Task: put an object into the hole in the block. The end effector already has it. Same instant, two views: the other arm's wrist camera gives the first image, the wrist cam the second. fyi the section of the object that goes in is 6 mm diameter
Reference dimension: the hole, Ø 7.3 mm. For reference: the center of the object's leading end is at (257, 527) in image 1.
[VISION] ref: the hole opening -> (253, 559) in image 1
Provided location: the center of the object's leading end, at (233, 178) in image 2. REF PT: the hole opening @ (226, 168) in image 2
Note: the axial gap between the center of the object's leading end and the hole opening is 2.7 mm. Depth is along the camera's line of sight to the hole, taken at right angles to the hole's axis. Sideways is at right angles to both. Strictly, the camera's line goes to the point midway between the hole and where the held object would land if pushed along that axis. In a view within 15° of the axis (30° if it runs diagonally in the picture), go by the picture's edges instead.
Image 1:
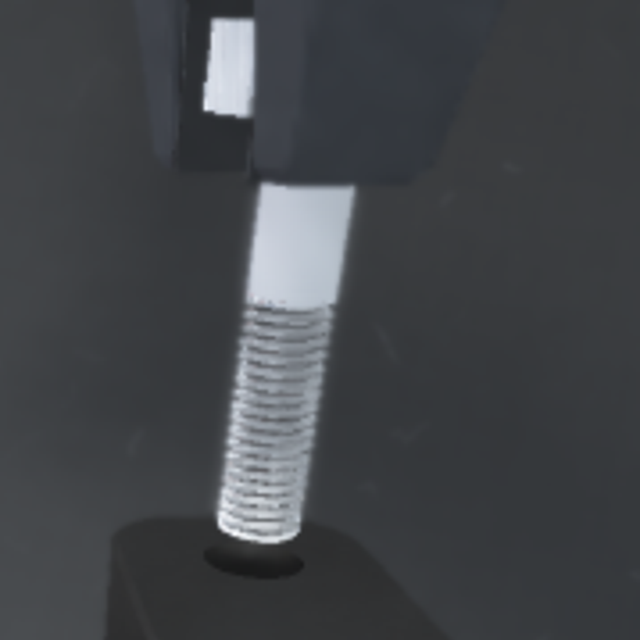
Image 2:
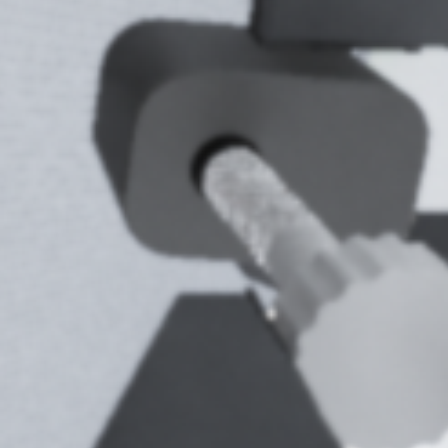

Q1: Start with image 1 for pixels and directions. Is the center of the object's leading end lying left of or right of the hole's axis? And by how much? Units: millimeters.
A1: 0.0 mm
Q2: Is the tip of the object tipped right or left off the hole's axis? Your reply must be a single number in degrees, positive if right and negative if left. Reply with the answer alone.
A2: -1
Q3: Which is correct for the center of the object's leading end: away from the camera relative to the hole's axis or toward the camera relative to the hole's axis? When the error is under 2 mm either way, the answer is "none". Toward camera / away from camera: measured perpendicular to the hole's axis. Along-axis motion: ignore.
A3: none
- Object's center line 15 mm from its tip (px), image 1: (285, 332)
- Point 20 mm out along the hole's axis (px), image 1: (284, 296)
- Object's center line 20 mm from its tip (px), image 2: (311, 269)
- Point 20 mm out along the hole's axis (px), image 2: (286, 255)
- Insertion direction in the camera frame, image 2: [-0.02, -0.30, 0.96]
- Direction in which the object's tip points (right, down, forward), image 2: [-0.08, -0.29, 0.95]
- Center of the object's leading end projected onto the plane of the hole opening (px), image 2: (226, 168)
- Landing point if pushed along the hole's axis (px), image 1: (253, 560)
